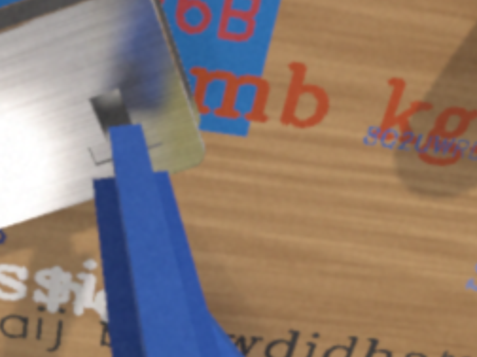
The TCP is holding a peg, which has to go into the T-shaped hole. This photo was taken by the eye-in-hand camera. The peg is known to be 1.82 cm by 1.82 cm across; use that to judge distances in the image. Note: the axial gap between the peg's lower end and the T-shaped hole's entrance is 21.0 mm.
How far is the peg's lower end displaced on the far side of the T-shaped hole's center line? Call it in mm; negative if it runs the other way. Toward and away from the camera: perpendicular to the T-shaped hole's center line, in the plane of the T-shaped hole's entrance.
-1
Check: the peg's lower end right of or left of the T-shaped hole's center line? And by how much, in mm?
Right, 3 mm
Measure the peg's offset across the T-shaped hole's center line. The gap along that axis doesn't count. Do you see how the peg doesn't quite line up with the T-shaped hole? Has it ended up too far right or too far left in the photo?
It's ended up too far right.
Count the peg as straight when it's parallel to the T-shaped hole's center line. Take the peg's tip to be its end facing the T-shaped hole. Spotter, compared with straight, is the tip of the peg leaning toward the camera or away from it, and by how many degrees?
Away from the camera, 2°
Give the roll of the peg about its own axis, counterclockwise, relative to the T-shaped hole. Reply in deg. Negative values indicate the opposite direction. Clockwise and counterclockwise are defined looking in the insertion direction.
-15
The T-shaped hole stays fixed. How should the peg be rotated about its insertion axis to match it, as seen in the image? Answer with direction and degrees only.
counterclockwise 15 degrees
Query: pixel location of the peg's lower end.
x=128, y=159
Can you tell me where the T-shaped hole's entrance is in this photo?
x=116, y=125
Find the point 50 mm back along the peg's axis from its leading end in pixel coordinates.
x=153, y=281
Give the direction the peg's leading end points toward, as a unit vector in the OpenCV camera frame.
[-0.16, -0.54, 0.83]
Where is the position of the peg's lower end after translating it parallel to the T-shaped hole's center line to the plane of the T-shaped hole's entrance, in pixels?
x=128, y=121
